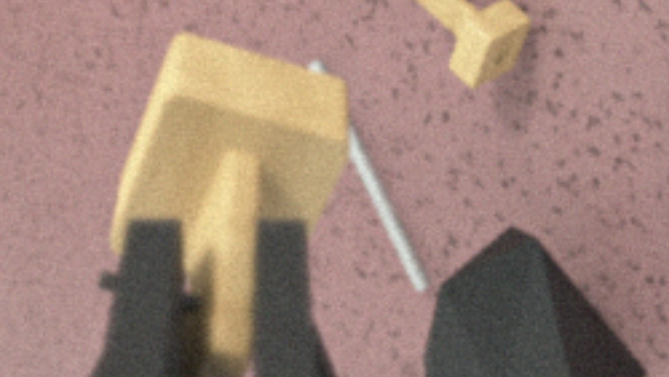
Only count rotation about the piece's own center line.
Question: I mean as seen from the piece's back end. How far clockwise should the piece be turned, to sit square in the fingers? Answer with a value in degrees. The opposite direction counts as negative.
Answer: -19
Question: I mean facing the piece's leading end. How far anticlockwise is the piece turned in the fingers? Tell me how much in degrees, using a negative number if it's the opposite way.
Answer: 19
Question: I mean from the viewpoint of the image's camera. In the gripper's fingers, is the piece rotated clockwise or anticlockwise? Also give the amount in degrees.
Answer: 19° clockwise
